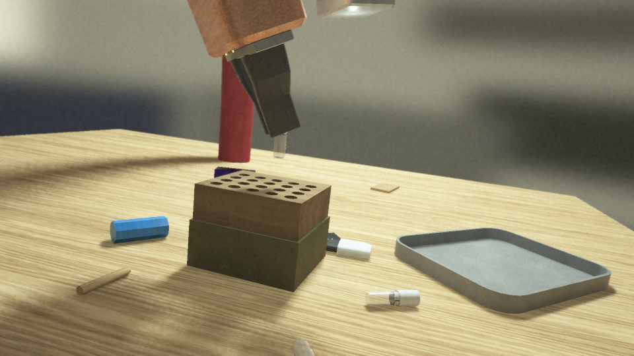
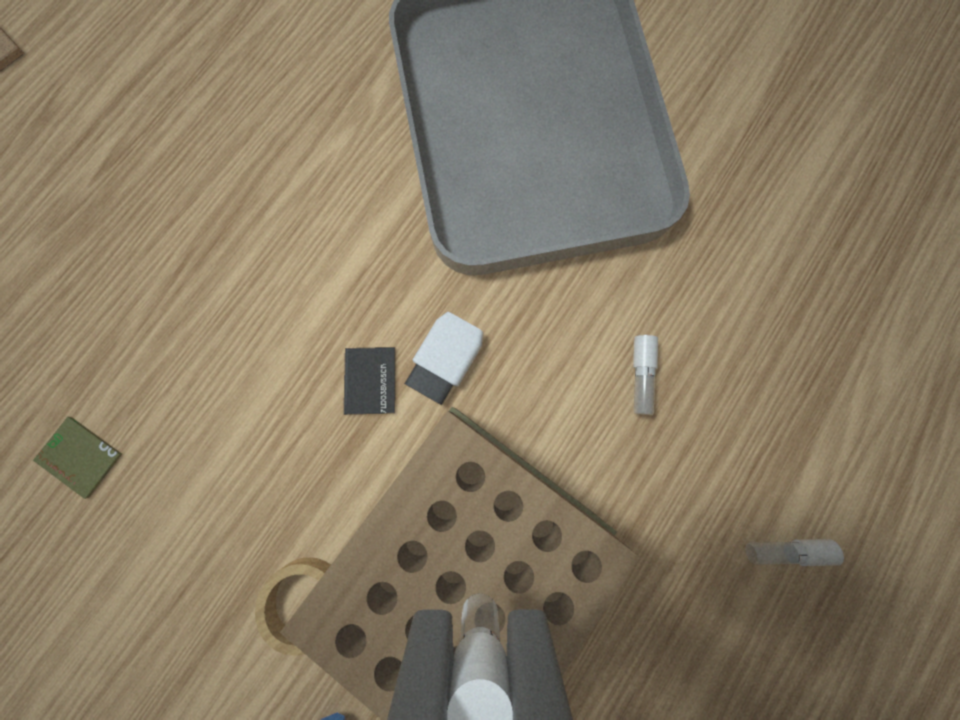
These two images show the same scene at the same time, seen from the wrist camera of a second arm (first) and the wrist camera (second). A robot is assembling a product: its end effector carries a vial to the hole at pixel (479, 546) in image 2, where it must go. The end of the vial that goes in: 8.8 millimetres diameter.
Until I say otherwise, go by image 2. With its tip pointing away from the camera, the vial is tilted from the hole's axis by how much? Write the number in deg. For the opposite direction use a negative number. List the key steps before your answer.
If it were straight, the vial would be seen about 23° from end-on
It's seen about 23° from end-on
Its back end leans 23 - 23 = 0°
Final answer: 0

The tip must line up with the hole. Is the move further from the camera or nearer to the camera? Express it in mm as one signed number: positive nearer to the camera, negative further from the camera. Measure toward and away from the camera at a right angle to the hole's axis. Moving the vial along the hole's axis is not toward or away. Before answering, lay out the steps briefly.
Image 2: tip at (480, 610), hole at (479, 546)
Image 1: tip at (278, 157), hole at (286, 186)
Let g be the gap along the axis, d the offset away from image 2's camera, and s the offset to the right in image 2
s ≈ 0.0 mm
In image 2 it looks 14.6 mm out along the axis: 0.28 g + 0.96 d = 14.6
In image 1 it looks 21.4 mm out along the axis: 0.98 g - 0.06 d - 0.21 s = 21.4
Solving: g = 22.4 mm, d = 8.7 mm
Final answer: 8.7
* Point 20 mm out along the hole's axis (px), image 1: (289, 161)
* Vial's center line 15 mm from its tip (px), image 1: (280, 137)
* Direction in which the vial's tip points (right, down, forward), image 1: [-0.11, 0.98, 0.19]
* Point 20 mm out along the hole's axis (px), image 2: (479, 570)
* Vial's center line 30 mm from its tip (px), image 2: (479, 689)
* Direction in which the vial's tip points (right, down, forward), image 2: [0.00, 0.15, 0.99]
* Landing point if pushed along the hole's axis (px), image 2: (480, 576)
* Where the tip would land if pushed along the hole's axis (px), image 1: (276, 186)

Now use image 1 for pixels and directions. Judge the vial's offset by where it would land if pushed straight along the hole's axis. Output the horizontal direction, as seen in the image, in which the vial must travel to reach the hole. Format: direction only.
right

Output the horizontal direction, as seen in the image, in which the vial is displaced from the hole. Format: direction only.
left
